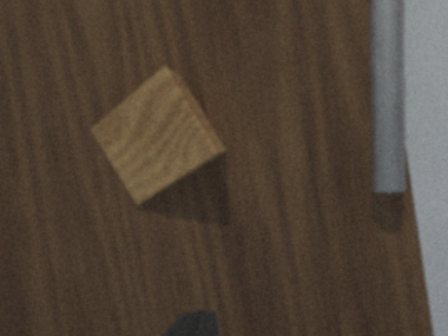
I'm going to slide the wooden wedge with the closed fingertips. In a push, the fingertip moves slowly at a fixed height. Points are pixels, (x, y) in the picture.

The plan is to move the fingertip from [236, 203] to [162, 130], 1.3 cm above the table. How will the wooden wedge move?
It slides along with almost no turn.
